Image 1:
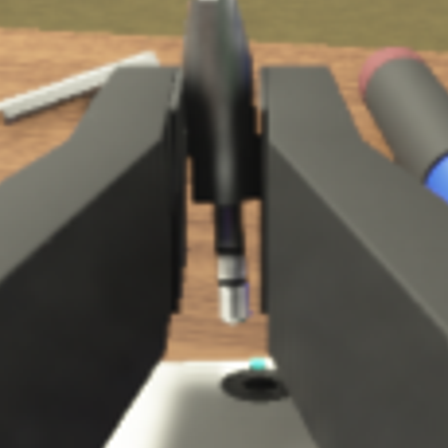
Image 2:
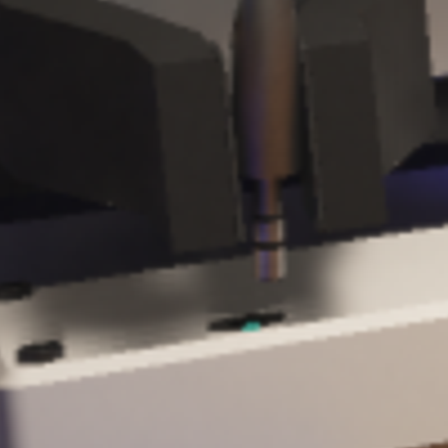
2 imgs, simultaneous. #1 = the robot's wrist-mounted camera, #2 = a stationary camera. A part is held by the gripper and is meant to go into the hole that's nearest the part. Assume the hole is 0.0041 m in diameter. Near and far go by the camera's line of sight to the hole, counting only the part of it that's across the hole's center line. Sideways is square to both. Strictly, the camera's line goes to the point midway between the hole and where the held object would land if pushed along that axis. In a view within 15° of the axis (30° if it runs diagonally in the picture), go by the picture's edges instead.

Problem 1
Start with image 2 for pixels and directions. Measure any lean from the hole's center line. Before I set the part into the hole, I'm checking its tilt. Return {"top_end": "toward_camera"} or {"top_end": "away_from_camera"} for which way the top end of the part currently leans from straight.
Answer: {"top_end": "toward_camera"}
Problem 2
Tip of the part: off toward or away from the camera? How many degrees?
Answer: Away, 8.8°
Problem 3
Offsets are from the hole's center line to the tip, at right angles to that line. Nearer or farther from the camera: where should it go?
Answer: farther
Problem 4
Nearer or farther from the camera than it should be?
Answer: nearer
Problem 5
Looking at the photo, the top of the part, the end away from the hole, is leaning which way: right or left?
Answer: right
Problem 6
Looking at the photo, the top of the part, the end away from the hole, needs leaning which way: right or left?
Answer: left
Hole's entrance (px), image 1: (260, 384)
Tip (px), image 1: (235, 320)
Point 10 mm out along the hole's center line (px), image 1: (260, 300)
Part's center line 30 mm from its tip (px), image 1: (216, 56)
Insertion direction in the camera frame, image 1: [0.00, 0.96, 0.30]
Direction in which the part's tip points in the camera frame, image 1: [0.07, 0.99, 0.14]
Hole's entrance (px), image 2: (245, 322)
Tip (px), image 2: (268, 279)
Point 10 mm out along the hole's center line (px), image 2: (237, 241)
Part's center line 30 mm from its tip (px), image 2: (265, 38)
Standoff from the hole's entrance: 6 mm
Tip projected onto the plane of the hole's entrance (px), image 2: (273, 326)
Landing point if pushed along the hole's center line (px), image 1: (235, 367)
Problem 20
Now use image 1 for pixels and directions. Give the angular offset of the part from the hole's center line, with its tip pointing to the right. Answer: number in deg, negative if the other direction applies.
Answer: 3.9
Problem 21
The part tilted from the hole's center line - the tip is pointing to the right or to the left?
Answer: Right
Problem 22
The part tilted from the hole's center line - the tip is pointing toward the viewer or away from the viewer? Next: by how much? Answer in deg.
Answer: Toward, 9.1°
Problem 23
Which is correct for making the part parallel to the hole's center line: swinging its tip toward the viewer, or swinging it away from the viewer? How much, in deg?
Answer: Away, 9.1°
